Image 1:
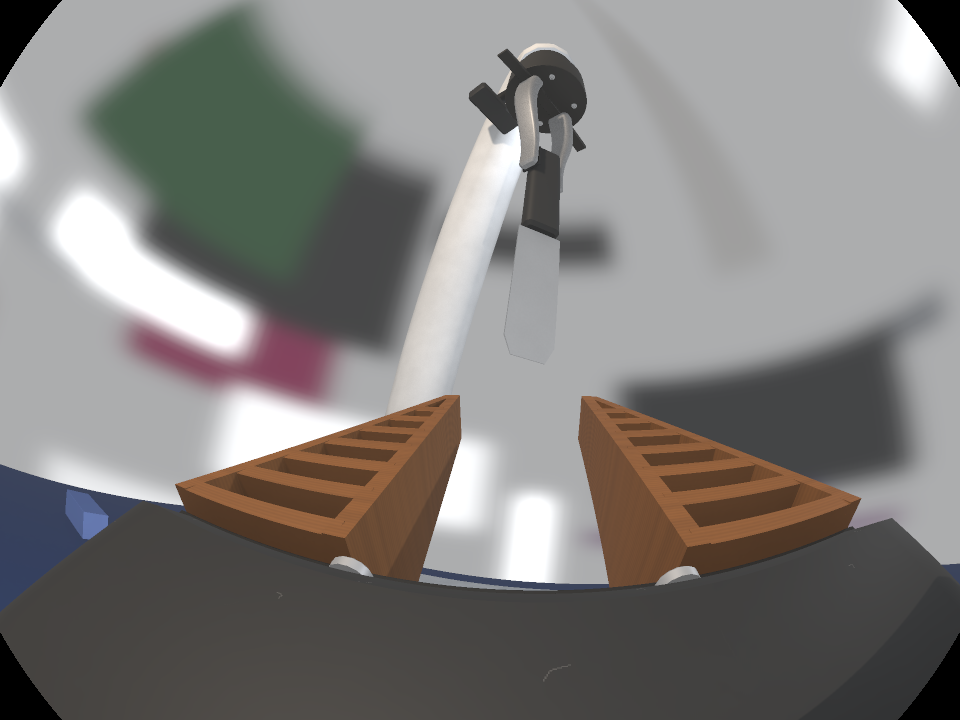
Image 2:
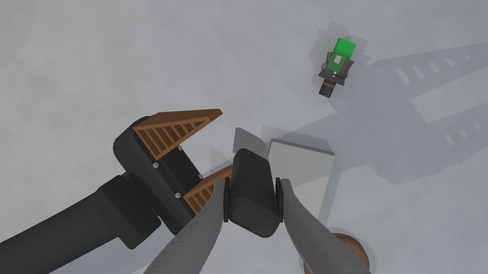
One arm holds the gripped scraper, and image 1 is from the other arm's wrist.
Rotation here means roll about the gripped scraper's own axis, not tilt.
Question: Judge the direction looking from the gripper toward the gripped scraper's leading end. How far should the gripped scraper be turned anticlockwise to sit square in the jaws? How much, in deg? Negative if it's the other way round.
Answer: +29
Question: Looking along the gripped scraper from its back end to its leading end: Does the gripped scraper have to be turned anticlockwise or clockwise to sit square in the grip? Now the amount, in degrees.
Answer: anticlockwise, 29°
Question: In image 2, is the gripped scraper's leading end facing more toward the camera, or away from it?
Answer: away
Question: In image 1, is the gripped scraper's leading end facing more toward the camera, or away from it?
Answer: toward
